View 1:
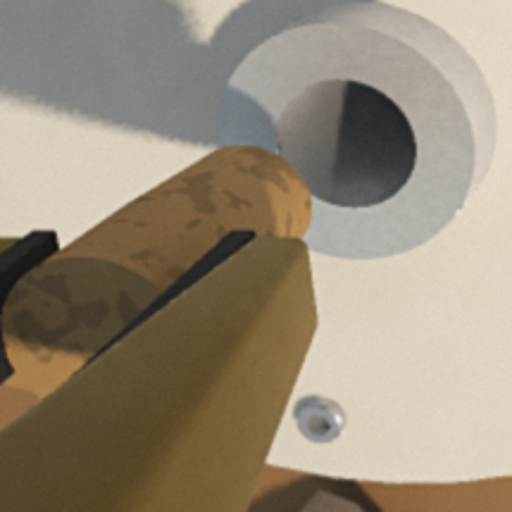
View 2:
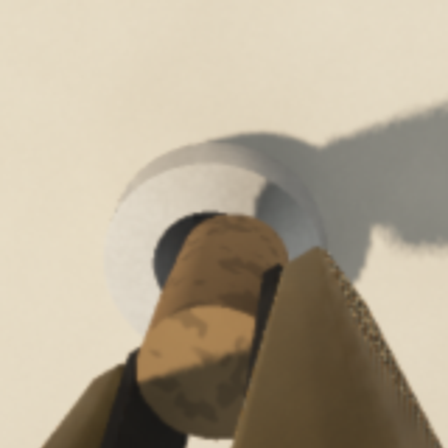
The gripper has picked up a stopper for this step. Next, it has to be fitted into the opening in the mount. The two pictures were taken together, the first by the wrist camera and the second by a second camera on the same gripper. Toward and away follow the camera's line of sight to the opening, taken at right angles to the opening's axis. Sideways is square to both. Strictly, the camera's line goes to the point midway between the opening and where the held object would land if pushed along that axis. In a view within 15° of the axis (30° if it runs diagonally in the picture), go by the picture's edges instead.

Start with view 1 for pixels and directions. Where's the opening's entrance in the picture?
(346, 144)

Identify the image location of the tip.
(249, 202)

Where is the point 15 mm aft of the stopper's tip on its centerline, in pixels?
(158, 284)

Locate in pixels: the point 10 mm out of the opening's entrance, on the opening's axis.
(299, 189)

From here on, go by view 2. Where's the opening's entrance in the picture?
(212, 266)

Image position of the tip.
(235, 263)

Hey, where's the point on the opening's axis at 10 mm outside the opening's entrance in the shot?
(203, 307)

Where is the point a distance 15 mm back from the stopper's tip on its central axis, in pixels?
(222, 330)

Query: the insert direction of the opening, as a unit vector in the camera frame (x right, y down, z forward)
[0.00, -0.26, 0.97]

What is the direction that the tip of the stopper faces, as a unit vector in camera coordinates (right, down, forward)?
[0.00, -0.26, 0.97]

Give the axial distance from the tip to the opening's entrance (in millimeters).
9

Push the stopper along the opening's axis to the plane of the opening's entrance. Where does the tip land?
(242, 229)

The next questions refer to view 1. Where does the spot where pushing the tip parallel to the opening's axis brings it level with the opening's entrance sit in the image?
(293, 162)

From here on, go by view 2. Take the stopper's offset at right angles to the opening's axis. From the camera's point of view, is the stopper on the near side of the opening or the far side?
The near side.

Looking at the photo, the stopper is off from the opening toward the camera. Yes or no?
Yes

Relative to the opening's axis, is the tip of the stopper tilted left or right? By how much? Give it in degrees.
0°

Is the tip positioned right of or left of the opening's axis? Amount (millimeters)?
2 mm right

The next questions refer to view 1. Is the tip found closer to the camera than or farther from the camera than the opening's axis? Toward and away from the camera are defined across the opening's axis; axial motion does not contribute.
farther

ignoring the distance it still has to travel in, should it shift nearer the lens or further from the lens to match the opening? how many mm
nearer the lens, 5 mm
